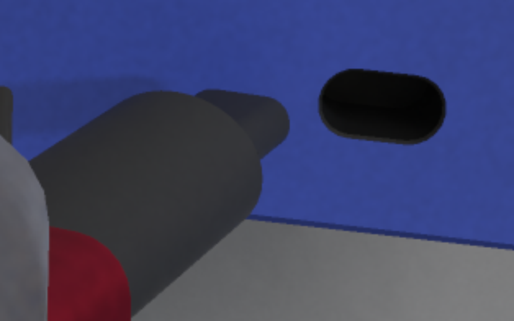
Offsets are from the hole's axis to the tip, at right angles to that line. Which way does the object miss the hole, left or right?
left

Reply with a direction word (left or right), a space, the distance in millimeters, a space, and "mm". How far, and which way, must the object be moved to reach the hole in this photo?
right 9.5 mm

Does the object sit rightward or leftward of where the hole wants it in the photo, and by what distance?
Leftward, 9.5 mm

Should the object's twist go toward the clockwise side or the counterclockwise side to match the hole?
clockwise

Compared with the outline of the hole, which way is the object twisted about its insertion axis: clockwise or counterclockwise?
It's twisted counterclockwise.

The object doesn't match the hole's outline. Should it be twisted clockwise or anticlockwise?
clockwise

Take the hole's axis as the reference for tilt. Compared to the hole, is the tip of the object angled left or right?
Right.

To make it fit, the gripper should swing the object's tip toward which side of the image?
Left

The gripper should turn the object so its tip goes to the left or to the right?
So the tip goes to the left.

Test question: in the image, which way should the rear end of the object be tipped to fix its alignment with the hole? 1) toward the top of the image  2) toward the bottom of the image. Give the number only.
1

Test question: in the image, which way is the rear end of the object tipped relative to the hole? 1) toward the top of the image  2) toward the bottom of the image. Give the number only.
2

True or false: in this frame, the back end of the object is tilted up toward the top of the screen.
False
